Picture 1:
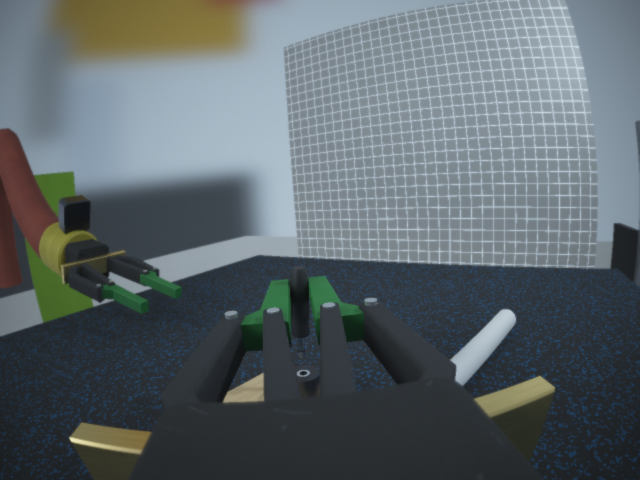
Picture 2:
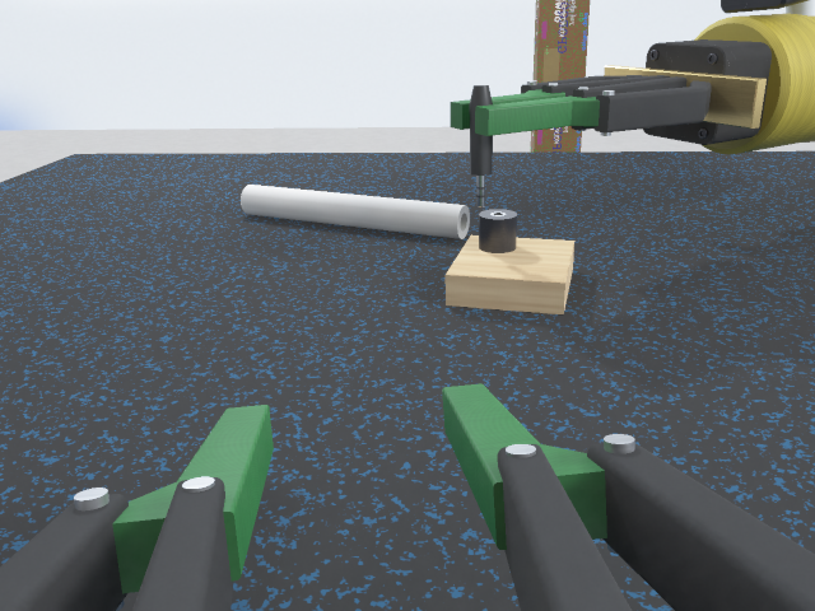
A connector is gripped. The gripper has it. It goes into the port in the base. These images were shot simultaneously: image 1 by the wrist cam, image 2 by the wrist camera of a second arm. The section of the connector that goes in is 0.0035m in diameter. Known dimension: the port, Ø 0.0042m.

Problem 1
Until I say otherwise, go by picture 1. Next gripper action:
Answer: Swing the connector's top 3 deg left, pivoting on its tip. Move the connector 8.9 mm closer to the camera. Then push it straight in.
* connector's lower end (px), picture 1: (301, 357)
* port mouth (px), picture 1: (303, 373)
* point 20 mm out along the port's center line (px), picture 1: (299, 338)
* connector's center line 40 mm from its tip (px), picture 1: (299, 286)
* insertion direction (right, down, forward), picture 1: [0.07, 0.99, 0.15]
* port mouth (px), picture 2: (498, 214)
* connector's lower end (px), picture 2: (481, 206)
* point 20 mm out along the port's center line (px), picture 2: (499, 167)
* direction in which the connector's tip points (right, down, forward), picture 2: [0.03, 0.95, 0.32]
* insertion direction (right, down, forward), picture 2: [0.03, 0.92, 0.38]
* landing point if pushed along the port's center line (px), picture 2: (481, 217)
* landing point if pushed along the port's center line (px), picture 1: (302, 364)
